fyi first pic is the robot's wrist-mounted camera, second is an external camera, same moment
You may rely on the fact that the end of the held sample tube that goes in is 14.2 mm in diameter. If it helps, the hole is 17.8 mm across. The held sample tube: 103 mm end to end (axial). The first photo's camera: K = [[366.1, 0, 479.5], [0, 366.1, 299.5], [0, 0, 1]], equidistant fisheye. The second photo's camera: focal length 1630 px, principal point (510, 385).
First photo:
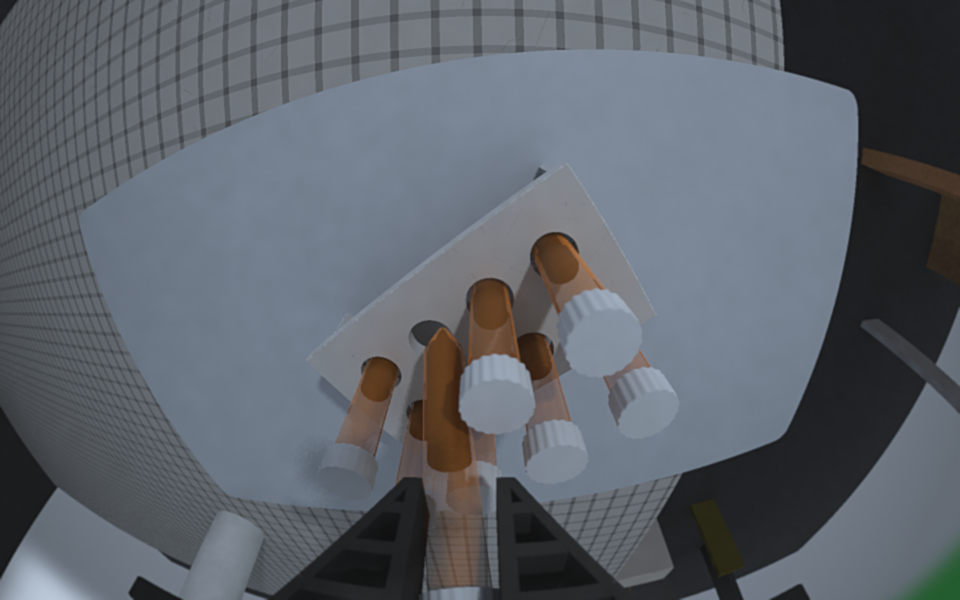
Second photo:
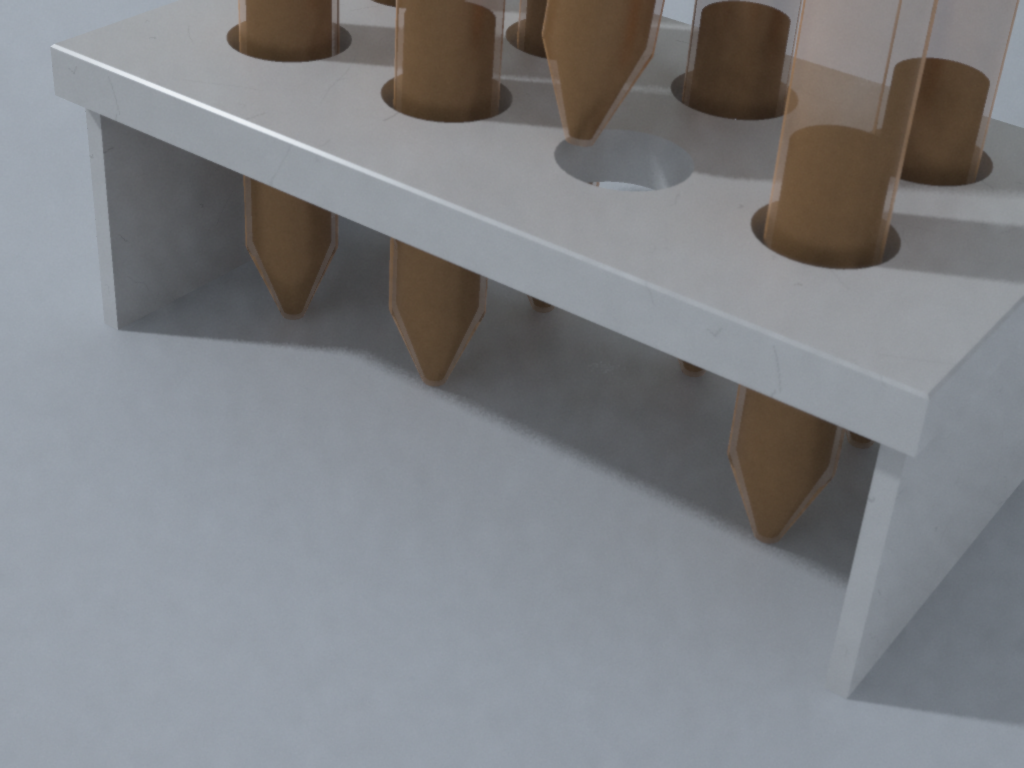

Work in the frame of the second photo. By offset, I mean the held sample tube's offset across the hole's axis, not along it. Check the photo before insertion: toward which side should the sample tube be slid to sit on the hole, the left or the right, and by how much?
The right, 6 mm

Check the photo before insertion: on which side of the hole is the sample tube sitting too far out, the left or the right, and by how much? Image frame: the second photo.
The left, 6 mm

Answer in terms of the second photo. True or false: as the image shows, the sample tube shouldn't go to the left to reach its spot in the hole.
True

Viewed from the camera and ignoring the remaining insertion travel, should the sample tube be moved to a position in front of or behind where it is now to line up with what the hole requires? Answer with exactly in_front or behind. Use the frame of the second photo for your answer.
in_front

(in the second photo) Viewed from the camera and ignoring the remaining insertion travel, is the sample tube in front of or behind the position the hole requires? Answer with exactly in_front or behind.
behind

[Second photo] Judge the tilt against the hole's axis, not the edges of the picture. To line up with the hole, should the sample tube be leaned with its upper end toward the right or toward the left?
Its upper end should be leaned toward the left.

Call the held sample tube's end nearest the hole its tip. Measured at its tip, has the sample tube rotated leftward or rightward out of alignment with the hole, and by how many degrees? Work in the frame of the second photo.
Leftward, 5.1°

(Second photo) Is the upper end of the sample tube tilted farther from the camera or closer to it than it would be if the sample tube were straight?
farther

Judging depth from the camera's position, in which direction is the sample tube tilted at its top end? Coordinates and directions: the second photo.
Away from the camera's position
